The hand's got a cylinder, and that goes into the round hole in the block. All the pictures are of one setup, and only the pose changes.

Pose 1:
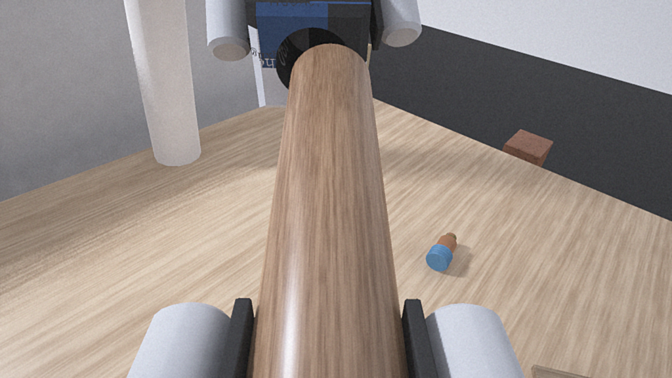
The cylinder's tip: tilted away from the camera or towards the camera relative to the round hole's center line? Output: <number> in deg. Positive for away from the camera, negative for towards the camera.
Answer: 0

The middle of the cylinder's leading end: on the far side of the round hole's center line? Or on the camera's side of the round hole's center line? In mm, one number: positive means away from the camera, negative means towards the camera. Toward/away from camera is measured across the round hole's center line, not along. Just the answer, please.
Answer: 0.7

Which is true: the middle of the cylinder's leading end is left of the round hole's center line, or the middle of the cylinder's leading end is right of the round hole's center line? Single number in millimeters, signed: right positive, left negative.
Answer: 4.5
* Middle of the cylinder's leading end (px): [330, 81]
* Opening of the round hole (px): [313, 65]
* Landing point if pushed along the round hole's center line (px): [330, 69]
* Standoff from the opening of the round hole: 6.8 mm

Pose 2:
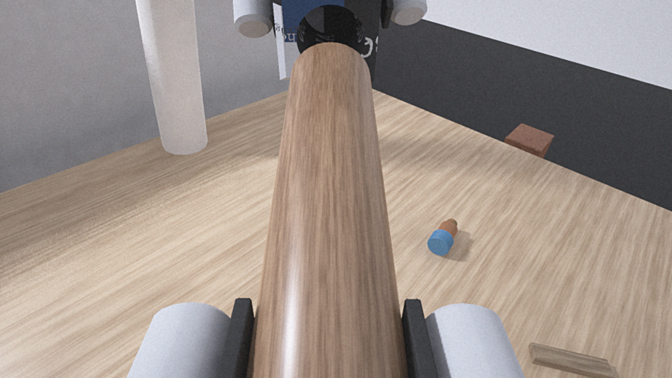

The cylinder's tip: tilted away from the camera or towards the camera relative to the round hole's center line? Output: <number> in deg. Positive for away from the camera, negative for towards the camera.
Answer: 0

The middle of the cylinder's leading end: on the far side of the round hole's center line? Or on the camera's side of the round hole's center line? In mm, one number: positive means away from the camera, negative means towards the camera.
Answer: -0.1

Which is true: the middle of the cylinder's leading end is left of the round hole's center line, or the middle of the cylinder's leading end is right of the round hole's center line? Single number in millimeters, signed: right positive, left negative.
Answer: 0.0
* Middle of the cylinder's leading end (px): [330, 80]
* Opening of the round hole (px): [330, 40]
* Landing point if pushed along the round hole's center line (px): [330, 40]
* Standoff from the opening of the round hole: 23.7 mm

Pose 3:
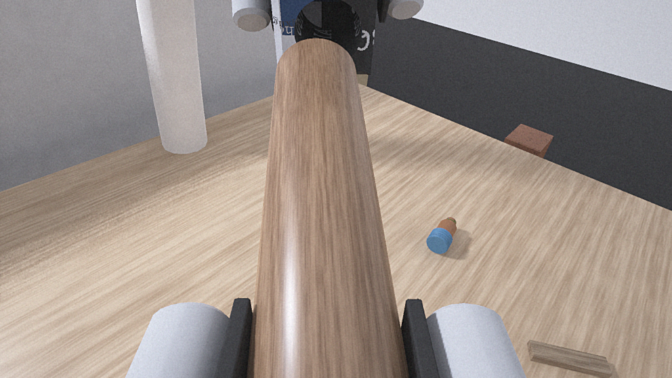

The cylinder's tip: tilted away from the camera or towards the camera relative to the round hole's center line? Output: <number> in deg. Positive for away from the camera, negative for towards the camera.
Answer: -1

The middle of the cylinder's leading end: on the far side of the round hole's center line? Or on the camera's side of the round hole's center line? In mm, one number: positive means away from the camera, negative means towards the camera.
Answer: -0.1

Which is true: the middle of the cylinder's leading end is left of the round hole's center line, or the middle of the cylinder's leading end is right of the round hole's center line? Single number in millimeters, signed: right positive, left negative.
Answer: -2.8
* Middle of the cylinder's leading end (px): [316, 76]
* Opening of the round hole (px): [328, 33]
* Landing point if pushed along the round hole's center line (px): [318, 32]
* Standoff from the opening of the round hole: 26.6 mm

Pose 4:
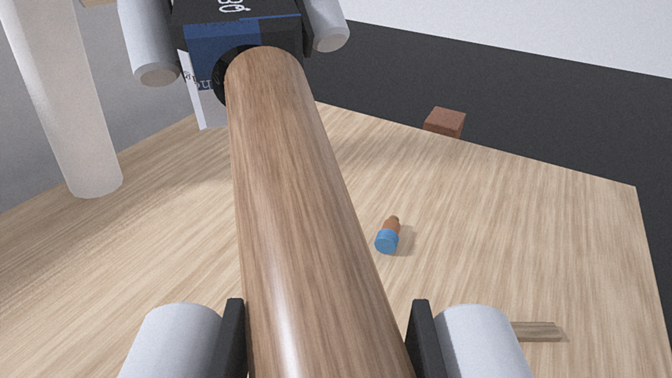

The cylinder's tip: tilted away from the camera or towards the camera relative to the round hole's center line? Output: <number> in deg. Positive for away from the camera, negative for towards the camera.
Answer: 0

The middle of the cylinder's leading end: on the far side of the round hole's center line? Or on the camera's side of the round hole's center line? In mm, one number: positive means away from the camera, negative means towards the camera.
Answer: -1.6

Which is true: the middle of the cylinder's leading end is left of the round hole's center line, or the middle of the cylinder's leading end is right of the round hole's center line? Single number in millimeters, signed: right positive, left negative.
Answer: 3.3
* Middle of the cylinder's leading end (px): [265, 84]
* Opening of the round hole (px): [252, 82]
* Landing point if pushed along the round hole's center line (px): [263, 74]
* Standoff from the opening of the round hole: 5.3 mm

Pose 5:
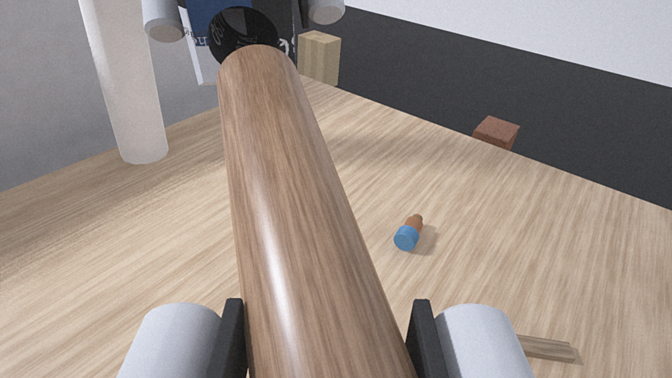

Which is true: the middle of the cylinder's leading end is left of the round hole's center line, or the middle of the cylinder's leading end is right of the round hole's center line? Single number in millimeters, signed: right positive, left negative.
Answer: 5.4
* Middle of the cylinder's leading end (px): [258, 83]
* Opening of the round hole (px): [244, 42]
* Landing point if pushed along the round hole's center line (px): [262, 43]
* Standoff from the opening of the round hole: 22.6 mm

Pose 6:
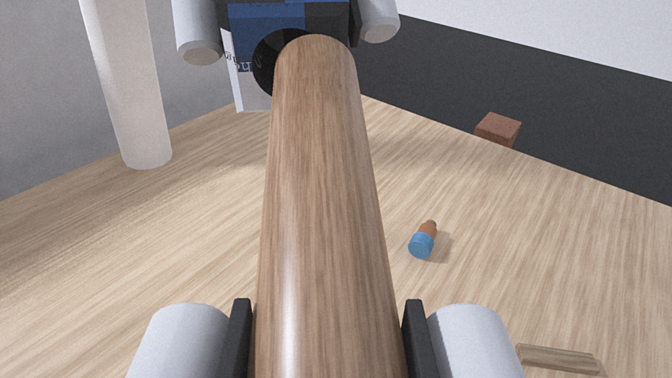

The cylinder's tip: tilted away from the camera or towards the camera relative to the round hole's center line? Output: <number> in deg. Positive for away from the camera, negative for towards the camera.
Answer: -1

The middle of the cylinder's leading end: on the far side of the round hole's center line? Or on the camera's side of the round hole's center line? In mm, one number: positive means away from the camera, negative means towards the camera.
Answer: 0.1

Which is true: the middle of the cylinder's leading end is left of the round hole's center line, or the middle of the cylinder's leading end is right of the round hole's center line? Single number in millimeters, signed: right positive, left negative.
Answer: 5.8
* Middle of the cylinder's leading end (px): [315, 73]
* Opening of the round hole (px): [292, 67]
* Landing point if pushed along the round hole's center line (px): [314, 67]
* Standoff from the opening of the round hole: 3.1 mm

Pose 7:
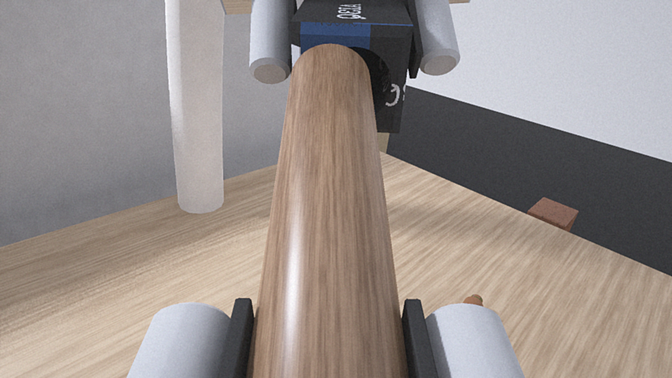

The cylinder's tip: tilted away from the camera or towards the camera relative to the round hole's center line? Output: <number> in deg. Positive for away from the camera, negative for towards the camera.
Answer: -9

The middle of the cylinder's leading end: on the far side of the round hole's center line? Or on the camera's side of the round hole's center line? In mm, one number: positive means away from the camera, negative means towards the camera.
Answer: -1.9

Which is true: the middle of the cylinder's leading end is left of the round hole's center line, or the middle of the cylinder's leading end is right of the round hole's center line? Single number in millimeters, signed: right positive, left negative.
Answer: -6.1
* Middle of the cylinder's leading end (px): [330, 81]
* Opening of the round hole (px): [353, 86]
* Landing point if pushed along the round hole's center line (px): [331, 76]
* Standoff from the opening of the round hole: 4.0 mm

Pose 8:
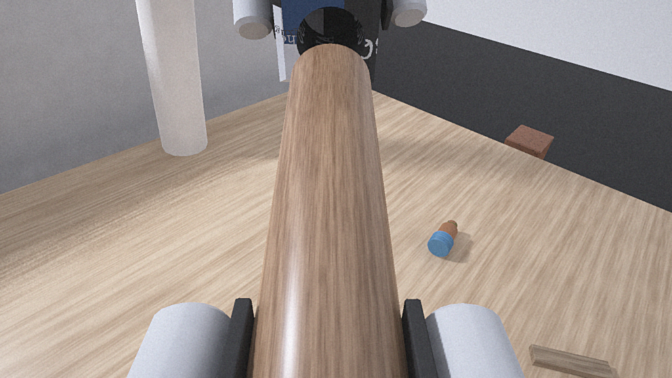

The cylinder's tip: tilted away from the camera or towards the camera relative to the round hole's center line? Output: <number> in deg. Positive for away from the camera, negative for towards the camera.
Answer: 0

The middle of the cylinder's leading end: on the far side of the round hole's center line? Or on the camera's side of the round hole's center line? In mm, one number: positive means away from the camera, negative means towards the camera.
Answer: 0.0

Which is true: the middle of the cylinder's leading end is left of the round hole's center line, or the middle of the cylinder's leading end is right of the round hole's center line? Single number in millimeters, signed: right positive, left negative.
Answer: 0.0
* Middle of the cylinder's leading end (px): [330, 81]
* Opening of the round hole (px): [330, 42]
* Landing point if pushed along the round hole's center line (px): [330, 42]
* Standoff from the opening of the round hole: 23.2 mm
